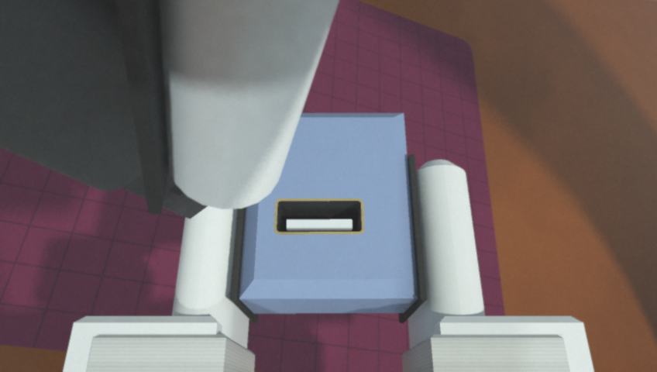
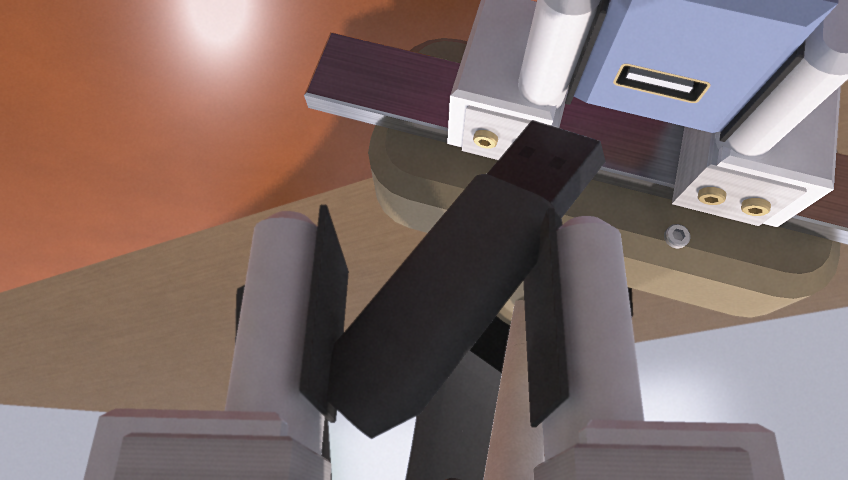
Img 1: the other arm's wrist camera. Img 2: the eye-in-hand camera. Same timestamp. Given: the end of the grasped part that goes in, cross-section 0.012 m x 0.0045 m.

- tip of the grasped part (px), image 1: [223, 178]
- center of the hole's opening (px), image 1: [319, 216]
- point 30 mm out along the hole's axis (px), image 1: [313, 98]
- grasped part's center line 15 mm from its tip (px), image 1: [130, 118]
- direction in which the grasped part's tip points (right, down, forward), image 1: [0.38, 0.35, 0.85]
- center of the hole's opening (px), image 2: [660, 83]
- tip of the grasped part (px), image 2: [568, 139]
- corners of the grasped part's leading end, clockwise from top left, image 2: [531, 118], [601, 140], [606, 161], [539, 138]
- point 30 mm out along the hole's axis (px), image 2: [625, 268]
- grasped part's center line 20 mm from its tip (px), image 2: [485, 242]
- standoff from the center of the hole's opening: 0.0131 m
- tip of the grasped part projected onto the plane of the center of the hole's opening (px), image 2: [586, 65]
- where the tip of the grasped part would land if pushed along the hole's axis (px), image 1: [241, 215]
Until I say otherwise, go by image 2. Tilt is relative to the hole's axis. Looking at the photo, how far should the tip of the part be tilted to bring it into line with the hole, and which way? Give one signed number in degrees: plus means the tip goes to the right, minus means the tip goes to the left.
-22°
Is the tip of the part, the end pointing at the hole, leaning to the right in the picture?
Yes
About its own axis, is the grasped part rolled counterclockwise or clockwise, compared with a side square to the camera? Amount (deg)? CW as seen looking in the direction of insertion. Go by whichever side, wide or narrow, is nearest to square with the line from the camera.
36° counterclockwise
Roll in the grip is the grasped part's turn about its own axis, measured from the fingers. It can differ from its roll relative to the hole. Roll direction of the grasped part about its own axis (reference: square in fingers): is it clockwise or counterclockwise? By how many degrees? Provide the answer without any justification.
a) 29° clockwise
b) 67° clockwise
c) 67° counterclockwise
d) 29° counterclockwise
d
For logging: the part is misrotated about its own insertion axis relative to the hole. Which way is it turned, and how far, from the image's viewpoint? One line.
counterclockwise 28 degrees
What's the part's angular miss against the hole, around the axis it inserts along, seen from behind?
28 degrees counterclockwise
